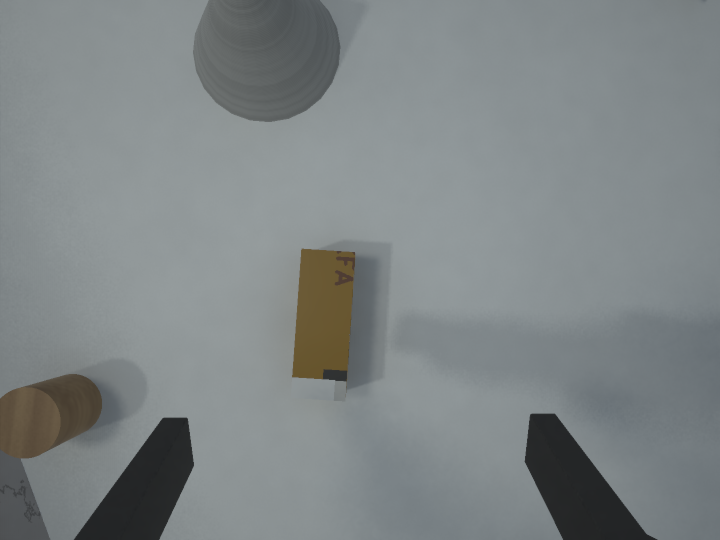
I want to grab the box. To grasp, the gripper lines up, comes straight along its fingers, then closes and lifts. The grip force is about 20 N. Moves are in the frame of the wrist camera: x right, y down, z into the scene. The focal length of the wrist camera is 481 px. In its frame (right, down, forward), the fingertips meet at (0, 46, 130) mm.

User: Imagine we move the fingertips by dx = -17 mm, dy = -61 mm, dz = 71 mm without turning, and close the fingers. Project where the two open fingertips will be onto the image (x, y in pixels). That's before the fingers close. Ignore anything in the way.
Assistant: (210, 234) and (428, 232)

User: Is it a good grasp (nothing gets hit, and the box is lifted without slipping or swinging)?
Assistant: No.
